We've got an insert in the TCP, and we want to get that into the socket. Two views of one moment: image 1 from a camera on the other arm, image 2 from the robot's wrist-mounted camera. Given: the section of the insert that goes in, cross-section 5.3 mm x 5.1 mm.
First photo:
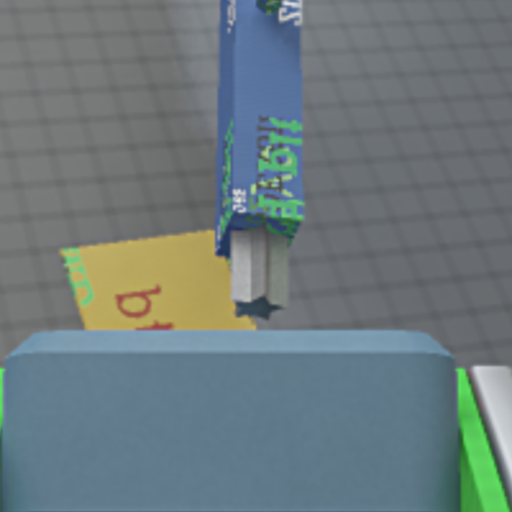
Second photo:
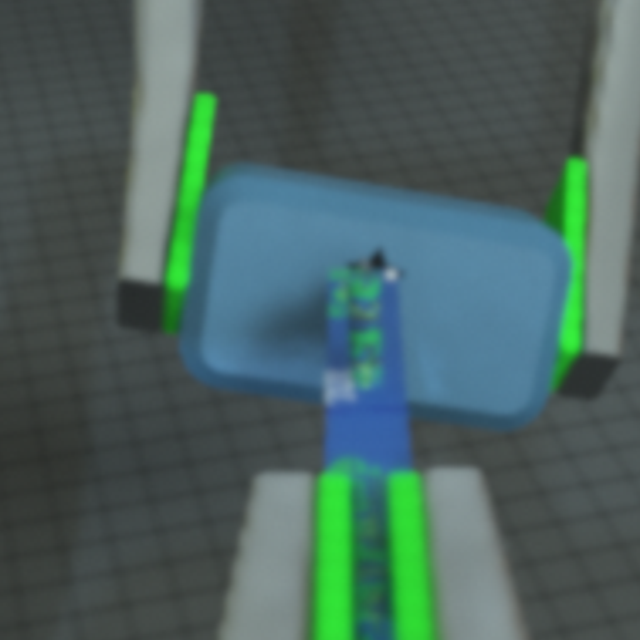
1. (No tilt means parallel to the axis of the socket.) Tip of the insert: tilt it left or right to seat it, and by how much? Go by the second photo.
Left by 3°
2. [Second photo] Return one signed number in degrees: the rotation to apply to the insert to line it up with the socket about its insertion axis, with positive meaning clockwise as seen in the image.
12
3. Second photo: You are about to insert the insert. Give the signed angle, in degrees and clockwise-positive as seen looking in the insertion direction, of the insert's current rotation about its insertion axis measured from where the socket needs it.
-12°
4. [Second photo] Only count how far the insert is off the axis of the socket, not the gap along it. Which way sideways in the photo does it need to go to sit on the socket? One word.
right
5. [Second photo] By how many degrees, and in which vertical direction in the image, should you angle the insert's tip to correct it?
14° down
